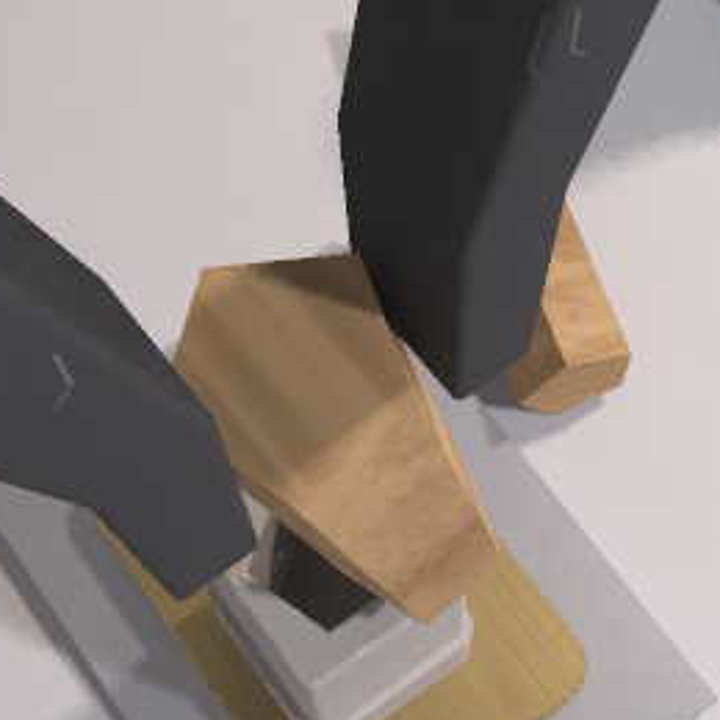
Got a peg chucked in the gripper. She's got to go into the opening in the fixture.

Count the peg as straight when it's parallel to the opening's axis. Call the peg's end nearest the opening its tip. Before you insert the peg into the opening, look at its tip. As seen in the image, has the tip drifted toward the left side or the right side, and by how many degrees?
The right side, 10 degrees
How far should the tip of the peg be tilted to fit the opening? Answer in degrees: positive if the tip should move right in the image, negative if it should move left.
-10°
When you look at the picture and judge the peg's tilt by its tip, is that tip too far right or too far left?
The tip is too far right.
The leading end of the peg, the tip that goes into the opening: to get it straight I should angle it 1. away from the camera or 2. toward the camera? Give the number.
2
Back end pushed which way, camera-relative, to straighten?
Away from the camera.
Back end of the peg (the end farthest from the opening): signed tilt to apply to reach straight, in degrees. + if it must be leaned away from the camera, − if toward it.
6°
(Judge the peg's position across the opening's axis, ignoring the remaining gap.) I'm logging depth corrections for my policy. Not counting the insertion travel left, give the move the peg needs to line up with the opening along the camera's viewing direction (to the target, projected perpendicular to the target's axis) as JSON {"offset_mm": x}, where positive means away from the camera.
{"offset_mm": 3.5}
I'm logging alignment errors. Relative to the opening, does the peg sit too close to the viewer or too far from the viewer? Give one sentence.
It sits too close to the viewer.
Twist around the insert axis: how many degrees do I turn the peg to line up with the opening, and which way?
2°, clockwise
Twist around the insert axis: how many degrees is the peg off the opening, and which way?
2°, counterclockwise
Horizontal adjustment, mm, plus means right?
-14.0 mm
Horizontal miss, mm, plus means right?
14.0 mm
